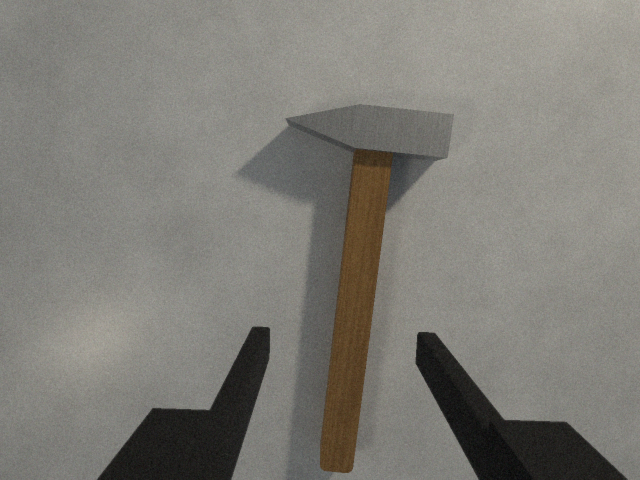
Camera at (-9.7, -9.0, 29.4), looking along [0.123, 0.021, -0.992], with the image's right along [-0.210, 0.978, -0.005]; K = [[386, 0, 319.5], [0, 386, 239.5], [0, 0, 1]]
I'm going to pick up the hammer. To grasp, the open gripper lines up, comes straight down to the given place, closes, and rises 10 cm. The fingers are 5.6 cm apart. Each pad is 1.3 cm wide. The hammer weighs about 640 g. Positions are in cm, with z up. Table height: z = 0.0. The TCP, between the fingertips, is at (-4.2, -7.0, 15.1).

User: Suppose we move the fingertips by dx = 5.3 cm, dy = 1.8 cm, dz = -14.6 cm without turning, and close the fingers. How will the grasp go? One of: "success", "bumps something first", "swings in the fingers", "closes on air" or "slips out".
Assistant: swings in the fingers

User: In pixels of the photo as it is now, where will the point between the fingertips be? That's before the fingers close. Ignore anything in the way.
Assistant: (340, 338)

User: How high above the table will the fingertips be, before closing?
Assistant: 0.5 cm
